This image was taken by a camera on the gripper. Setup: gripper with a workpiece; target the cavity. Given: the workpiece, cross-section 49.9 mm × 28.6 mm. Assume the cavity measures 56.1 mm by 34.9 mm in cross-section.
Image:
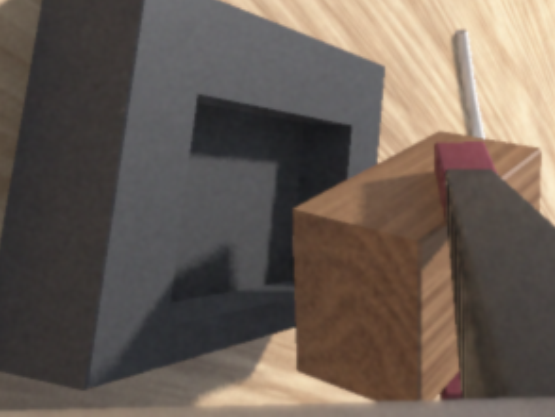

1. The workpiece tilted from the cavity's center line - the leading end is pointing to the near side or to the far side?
far side

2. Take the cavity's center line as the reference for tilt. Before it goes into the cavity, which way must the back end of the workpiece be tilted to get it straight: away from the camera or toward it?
The back end must be tilted 6° away from the camera.

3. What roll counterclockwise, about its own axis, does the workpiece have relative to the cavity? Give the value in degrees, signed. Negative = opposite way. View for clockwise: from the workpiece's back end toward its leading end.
20

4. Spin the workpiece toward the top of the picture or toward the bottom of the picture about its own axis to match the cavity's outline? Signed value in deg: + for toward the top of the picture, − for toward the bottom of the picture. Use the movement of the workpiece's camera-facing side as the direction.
20

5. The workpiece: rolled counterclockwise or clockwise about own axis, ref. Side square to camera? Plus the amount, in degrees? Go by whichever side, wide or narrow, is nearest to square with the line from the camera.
28° counterclockwise

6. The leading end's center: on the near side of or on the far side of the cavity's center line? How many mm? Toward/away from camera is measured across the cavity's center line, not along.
12.4 mm to the far side

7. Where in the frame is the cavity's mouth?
(278, 205)

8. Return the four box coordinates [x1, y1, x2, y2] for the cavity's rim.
[167, 93, 352, 326]

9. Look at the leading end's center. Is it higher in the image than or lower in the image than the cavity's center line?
lower

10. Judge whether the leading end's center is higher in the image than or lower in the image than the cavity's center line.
lower

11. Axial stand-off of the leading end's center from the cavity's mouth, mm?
14.8 mm

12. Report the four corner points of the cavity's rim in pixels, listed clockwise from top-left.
(197, 93), (352, 125), (337, 288), (167, 326)

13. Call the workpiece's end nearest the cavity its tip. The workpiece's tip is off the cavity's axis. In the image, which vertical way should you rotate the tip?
Down

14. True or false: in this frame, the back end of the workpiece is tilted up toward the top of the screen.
False

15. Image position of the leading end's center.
(375, 234)

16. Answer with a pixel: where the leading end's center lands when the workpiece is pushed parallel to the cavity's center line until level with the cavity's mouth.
(307, 227)

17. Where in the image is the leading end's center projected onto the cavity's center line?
(349, 212)
